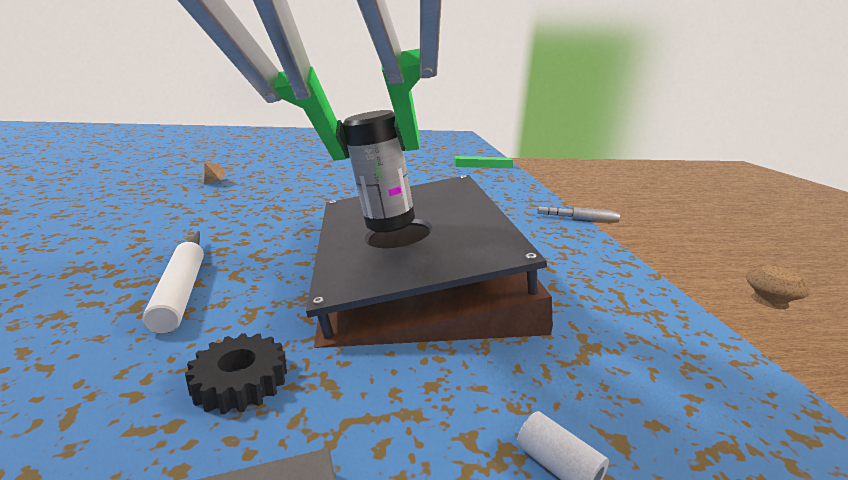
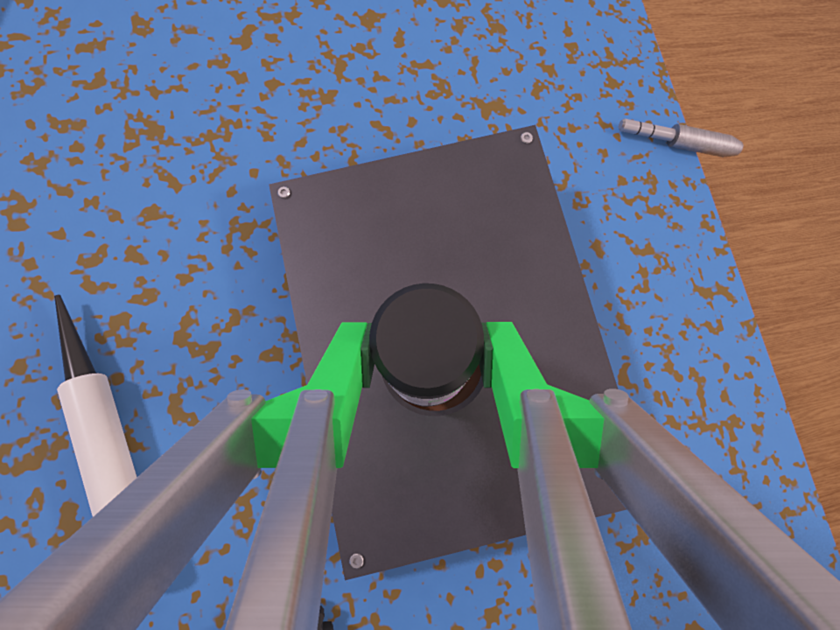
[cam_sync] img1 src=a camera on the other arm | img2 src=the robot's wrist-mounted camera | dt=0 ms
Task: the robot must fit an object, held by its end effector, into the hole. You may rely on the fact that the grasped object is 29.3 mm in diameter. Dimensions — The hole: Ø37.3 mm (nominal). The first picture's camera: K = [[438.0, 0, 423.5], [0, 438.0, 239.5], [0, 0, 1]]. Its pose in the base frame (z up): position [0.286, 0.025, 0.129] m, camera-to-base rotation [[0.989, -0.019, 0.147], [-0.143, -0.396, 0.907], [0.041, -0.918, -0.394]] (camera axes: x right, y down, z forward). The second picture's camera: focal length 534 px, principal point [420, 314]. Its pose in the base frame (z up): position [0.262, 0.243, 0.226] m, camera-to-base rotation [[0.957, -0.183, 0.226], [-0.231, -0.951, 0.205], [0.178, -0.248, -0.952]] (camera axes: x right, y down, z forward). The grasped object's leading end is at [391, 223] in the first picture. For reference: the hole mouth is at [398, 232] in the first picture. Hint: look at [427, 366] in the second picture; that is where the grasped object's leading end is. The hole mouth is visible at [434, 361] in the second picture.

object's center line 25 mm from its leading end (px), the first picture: [382, 182]
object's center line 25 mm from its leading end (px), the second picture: [427, 357]
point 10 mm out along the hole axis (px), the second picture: [434, 357]
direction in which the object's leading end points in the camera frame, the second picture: [0.02, 0.21, 0.98]
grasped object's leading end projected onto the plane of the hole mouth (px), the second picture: [427, 368]
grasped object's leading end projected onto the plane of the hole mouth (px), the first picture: [393, 235]

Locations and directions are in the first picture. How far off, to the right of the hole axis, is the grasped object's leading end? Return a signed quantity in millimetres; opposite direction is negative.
-3.3

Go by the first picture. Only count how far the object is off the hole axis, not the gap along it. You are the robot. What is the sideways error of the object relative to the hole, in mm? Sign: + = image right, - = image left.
-3.3 mm

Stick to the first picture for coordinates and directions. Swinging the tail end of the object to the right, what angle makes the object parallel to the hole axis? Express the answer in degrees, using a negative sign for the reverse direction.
0

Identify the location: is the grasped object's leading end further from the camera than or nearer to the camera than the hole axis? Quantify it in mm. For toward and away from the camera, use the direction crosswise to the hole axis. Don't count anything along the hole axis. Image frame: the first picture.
2.1 mm nearer

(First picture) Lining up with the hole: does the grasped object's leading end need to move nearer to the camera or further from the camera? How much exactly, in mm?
2.1 mm further

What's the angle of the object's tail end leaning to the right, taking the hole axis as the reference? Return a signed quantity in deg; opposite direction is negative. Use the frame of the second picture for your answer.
0
